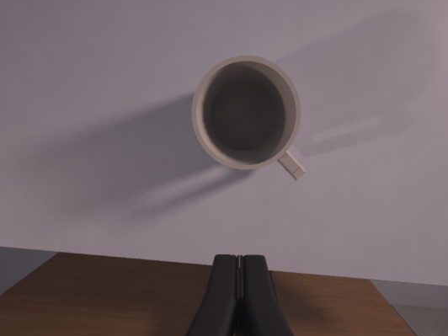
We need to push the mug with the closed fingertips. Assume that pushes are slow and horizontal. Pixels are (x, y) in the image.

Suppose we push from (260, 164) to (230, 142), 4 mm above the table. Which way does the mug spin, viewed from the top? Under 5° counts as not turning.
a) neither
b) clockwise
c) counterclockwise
b

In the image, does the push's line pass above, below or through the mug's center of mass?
Below it
